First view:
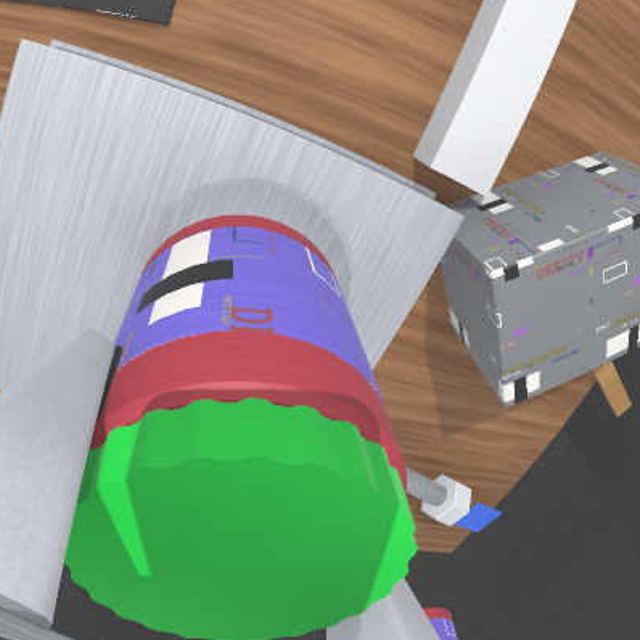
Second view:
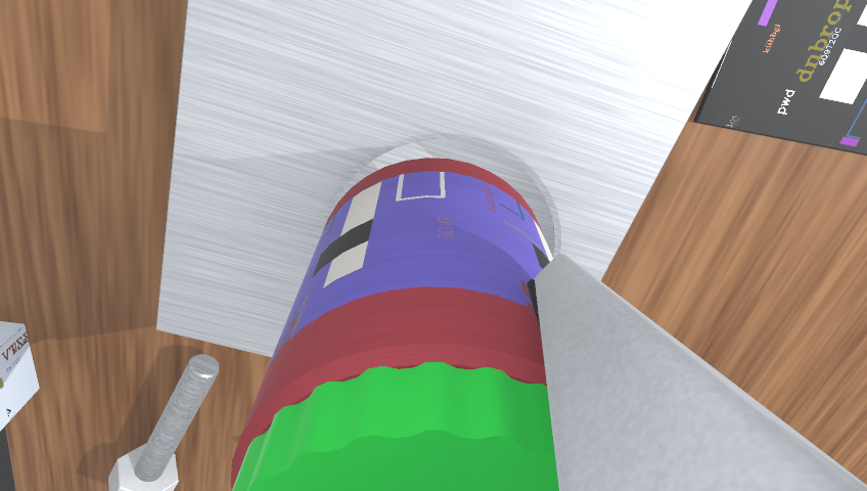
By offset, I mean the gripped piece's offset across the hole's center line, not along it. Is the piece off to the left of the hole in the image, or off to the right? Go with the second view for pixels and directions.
It's off to the left.

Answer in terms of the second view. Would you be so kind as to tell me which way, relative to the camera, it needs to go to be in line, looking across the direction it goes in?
Away from the camera

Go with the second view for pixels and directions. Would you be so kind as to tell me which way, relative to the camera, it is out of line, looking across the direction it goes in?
Toward the camera
